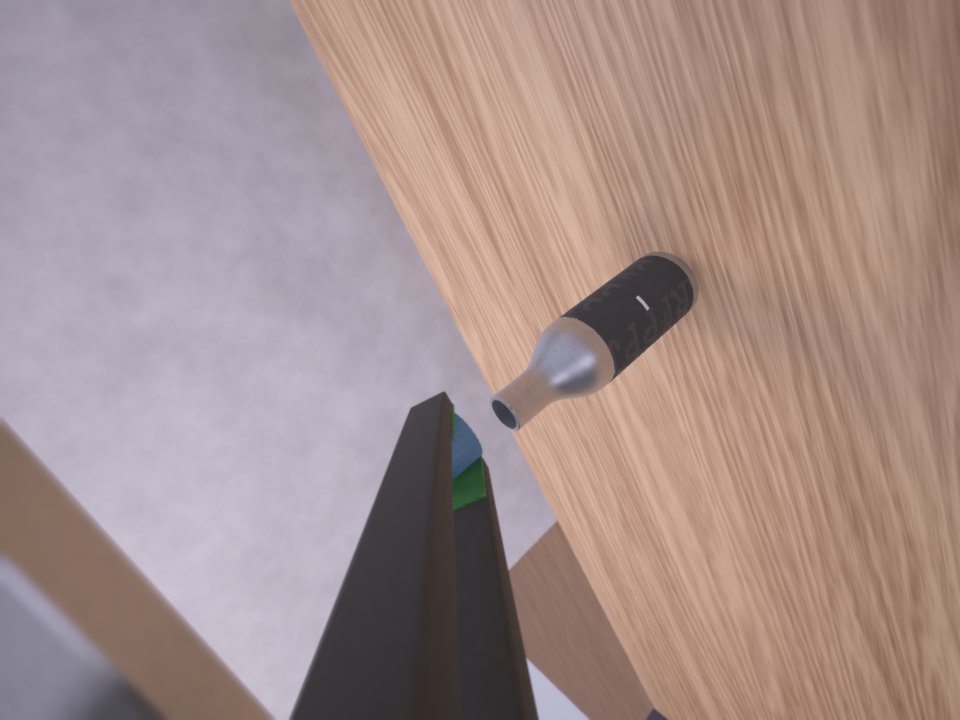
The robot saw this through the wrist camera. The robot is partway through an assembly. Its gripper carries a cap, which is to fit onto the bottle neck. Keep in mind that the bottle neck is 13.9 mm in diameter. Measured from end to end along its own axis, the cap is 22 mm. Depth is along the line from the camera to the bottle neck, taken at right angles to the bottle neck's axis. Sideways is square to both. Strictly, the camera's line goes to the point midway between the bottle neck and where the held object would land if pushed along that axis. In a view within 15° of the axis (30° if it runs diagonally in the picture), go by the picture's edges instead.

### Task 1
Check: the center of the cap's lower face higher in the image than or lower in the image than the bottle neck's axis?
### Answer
Higher
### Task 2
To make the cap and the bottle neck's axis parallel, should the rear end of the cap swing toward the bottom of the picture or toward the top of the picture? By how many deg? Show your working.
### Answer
Leading end at (463, 432)
10 mm back along its center line: (440, 451)
If it were straight, that would be at (440, 450)
The difference has a component of 0.4 px toward the bottom of the picture
At about 3.04 px/mm, that's 0.4 / 3.04 = 0.1 mm
Its rear end leans asin(0.1 / 10) = 1° that way, so its leading end points toward the top of the picture
Final answer: Up, 1°
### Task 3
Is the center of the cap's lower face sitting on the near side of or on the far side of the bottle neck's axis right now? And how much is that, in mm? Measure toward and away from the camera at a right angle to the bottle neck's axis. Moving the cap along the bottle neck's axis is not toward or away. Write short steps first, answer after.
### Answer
Leading end at (463, 432), bottle neck at (503, 414)
Gap along the axis ≈ 11.0 mm
Pushed straight on, it lands at (486, 414)
Its miss has a component of 13.0 px to the far side
Scale that way ≈ 1.16 px/mm
Offset = 13.0 / 1.16 = 11.2 mm
Final answer: Far side, 11.2 mm
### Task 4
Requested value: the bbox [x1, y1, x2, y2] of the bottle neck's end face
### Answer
[489, 396, 519, 431]
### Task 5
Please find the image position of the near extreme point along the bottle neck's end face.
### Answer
(511, 409)
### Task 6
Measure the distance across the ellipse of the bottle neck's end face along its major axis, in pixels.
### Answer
43 px
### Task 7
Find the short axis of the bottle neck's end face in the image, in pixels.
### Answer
17 px
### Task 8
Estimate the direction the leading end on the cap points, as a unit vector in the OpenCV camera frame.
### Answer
[0.74, -0.55, 0.40]
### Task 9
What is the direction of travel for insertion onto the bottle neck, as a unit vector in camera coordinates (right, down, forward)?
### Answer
[0.74, -0.53, 0.42]
